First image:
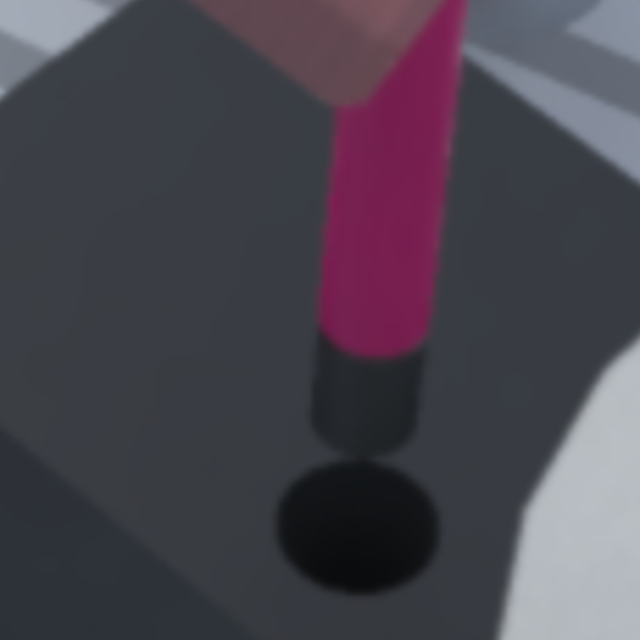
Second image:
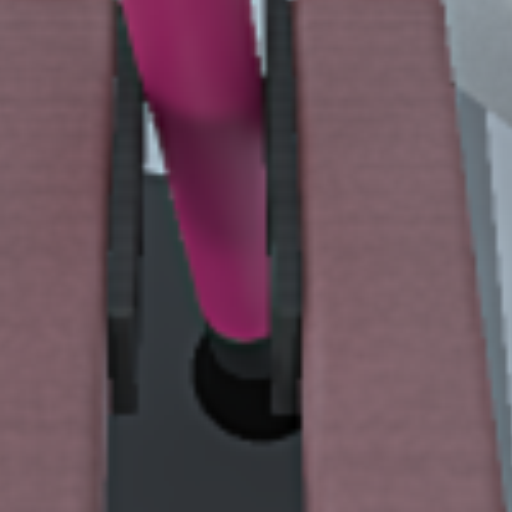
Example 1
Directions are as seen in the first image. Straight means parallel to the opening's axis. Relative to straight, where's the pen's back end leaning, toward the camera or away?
It's leaning away from the camera.
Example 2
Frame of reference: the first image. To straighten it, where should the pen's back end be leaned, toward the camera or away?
It should be leaned toward the camera.
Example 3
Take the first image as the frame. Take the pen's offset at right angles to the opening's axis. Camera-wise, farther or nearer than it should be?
Farther
